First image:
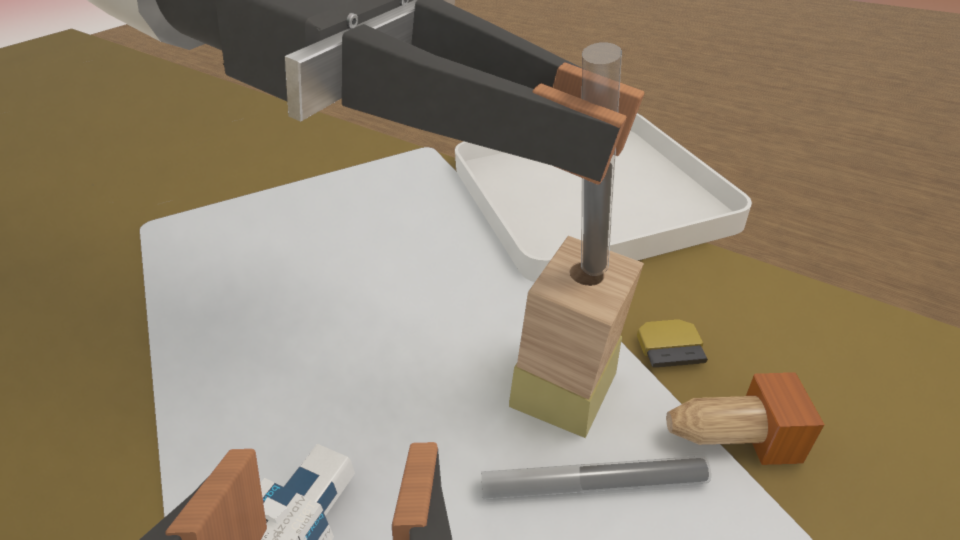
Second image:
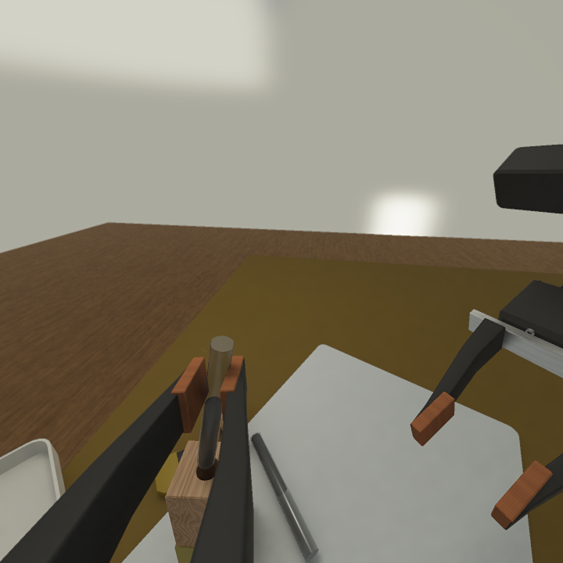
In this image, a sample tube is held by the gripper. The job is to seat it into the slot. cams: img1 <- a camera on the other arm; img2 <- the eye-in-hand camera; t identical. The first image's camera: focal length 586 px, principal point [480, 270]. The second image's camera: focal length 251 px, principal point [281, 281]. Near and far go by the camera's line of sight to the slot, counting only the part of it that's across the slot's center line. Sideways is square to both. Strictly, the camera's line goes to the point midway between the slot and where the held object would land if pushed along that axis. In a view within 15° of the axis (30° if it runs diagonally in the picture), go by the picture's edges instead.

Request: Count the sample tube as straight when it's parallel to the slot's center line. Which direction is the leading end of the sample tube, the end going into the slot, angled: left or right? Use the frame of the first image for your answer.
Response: right
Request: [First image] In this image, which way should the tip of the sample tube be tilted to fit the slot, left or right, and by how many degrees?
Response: Left, 8 degrees
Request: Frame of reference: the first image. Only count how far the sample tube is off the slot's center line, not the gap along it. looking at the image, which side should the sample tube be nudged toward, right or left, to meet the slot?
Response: left
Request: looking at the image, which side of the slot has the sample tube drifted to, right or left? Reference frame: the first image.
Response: right
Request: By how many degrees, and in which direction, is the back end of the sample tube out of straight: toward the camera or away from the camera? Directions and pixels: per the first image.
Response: 11°, toward the camera
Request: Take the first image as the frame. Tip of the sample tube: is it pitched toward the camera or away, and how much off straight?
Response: Away, 11°
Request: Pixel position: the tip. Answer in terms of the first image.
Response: [594, 266]
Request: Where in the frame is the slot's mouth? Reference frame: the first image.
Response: [586, 273]
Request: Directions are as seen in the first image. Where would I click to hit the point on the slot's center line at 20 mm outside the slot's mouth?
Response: [594, 239]
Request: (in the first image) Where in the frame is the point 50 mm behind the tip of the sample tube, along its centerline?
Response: [597, 184]
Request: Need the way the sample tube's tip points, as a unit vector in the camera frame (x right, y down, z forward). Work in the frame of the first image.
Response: [0.13, 0.63, 0.77]
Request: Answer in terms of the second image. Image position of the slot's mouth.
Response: [207, 468]
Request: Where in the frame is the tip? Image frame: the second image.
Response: [205, 460]
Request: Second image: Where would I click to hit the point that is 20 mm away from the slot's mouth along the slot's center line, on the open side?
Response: [204, 447]
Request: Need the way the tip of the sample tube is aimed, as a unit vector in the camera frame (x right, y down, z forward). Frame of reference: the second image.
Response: [-0.21, 0.88, 0.42]
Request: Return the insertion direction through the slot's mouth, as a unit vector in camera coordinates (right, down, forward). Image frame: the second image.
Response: [0.00, 0.94, 0.34]
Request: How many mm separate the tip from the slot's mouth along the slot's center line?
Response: 4.2 mm
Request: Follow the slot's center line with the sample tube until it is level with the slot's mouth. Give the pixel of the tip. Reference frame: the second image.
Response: [206, 464]
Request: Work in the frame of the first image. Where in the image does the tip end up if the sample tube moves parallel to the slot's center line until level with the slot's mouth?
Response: [593, 273]
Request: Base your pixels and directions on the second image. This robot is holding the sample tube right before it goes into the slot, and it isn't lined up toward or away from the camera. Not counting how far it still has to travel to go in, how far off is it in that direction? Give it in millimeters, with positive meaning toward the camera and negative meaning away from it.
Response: -2.9 mm
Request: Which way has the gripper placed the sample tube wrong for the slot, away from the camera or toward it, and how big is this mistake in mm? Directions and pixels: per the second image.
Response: Away from the camera, 2.9 mm.
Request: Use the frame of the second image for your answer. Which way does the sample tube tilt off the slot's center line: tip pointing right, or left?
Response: Left
